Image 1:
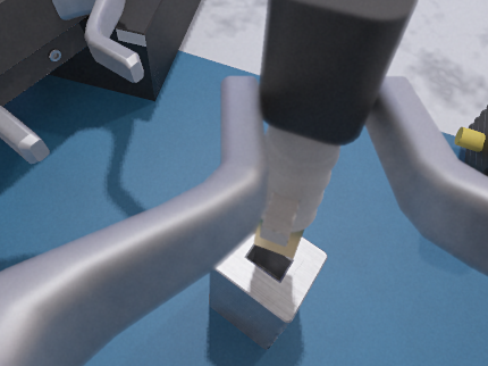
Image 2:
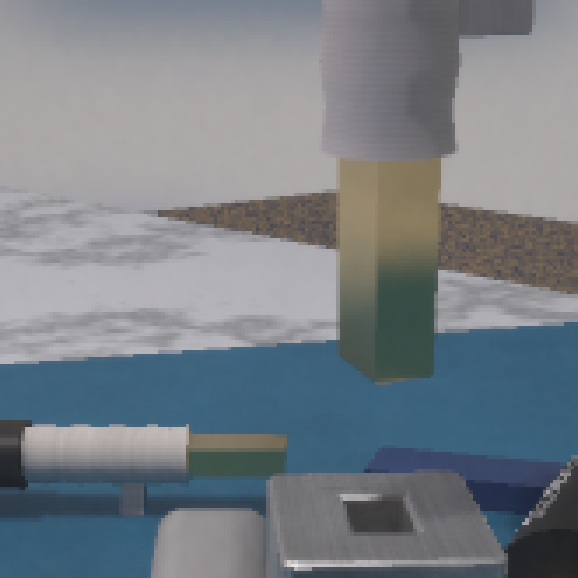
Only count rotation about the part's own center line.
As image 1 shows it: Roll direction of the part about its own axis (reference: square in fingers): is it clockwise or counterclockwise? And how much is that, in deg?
clockwise, 21°

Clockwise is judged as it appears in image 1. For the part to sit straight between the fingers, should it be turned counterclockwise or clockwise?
counterclockwise
